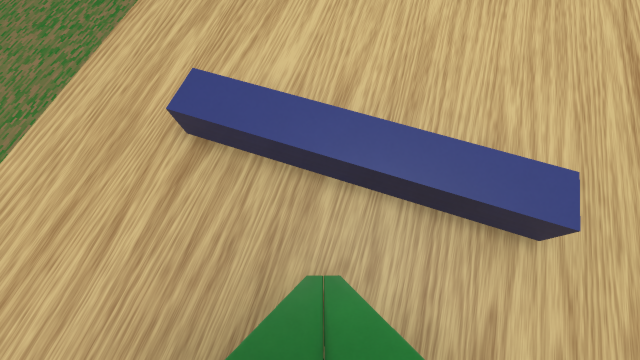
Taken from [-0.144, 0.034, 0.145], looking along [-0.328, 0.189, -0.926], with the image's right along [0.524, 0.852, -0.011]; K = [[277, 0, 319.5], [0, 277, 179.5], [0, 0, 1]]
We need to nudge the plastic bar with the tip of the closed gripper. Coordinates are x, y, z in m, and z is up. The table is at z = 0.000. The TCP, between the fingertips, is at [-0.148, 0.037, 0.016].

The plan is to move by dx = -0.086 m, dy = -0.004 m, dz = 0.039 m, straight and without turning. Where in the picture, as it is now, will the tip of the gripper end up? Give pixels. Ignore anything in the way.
[203, 91]

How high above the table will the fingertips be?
0.055 m

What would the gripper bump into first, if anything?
Nothing
